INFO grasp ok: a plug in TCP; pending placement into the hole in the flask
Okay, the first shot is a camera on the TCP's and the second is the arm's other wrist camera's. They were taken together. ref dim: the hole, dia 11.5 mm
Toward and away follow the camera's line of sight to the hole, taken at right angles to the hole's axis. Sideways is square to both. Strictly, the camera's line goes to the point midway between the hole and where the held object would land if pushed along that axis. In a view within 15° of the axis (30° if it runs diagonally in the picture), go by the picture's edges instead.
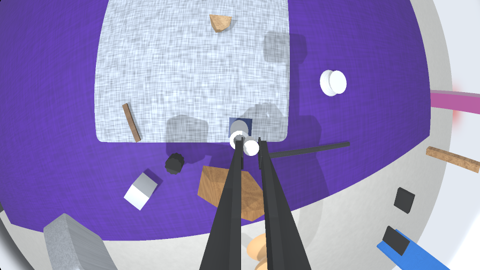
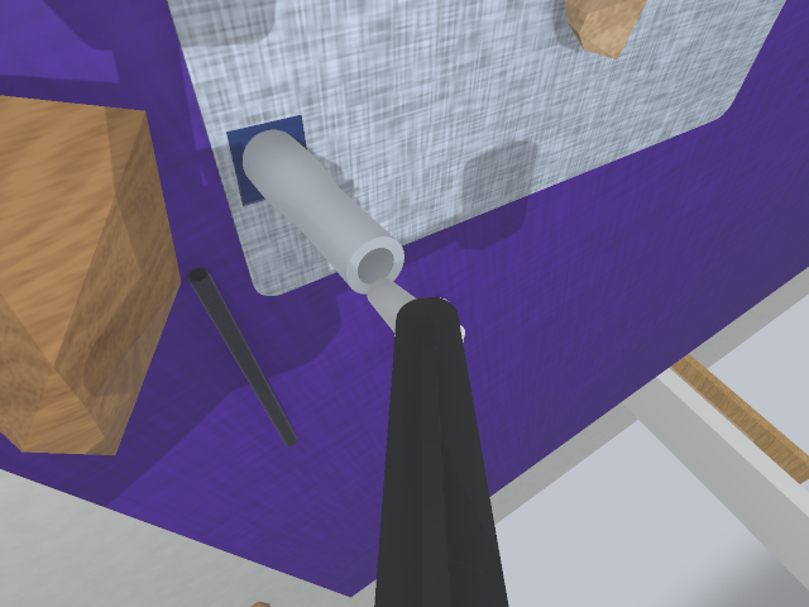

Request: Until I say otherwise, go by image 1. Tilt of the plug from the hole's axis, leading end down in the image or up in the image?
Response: down
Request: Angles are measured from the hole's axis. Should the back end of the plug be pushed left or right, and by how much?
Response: Right, 1.6°
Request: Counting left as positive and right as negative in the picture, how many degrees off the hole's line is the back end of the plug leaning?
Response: 1.6°
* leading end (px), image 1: (249, 140)
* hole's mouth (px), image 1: (239, 140)
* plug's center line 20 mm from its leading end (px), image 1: (250, 145)
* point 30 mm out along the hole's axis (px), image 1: (240, 149)
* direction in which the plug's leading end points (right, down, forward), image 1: [0.00, -0.14, 0.99]
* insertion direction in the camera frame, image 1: [-0.02, -0.17, 0.98]
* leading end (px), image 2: (380, 291)
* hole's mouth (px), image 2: (376, 266)
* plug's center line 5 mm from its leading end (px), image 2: (389, 299)
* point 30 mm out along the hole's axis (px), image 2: (437, 329)
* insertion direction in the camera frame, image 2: [-0.52, -0.54, 0.66]
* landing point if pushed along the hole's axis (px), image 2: (379, 290)
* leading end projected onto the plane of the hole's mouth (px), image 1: (249, 140)
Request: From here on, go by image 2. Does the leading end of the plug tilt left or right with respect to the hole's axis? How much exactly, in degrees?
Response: left, 2.4 deg
